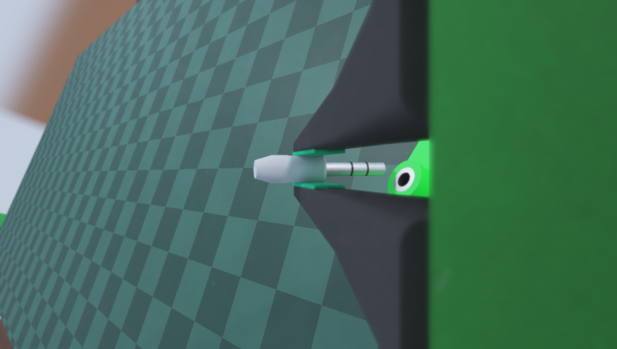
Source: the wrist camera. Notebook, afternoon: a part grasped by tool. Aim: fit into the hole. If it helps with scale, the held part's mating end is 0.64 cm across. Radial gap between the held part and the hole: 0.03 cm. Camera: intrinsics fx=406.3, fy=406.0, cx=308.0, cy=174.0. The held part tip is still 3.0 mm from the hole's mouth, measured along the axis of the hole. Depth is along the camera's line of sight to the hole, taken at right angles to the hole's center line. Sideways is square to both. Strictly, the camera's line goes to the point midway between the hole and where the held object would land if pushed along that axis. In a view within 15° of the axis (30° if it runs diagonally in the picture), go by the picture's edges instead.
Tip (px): [383, 168]
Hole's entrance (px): [403, 179]
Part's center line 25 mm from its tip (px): [333, 169]
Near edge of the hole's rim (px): [408, 182]
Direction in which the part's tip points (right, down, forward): [0.96, -0.01, 0.28]
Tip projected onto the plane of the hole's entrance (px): [388, 171]
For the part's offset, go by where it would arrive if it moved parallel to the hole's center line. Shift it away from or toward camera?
Toward
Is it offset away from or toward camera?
Away
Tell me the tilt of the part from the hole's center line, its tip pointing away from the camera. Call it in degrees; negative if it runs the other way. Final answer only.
-7
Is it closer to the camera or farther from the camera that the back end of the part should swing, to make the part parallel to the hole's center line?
Closer
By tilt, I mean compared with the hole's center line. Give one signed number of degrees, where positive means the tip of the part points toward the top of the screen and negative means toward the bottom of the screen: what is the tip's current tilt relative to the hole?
28
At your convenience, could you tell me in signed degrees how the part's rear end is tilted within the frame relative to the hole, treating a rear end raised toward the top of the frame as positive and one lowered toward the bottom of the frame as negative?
-28°
